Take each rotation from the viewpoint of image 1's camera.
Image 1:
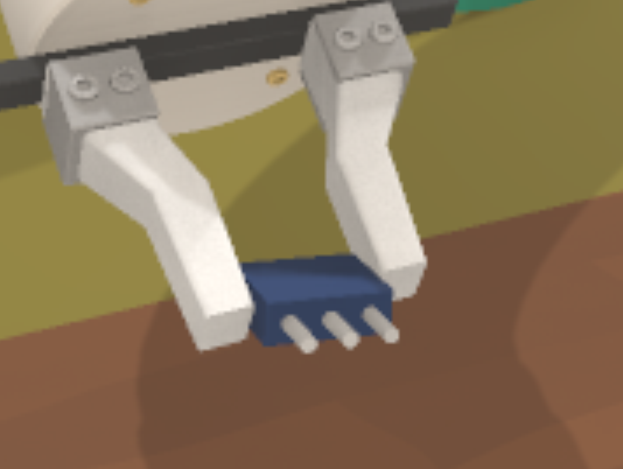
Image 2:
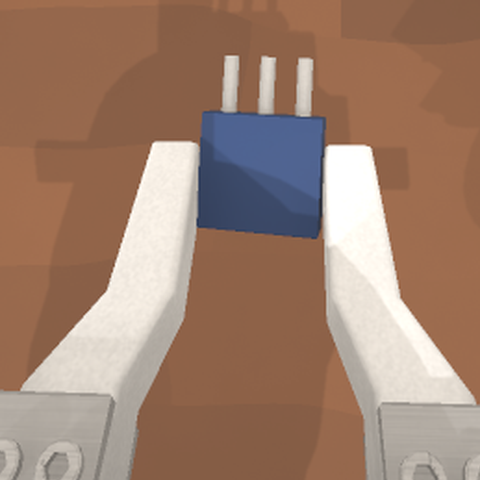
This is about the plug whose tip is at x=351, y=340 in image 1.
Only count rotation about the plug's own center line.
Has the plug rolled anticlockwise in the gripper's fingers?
No
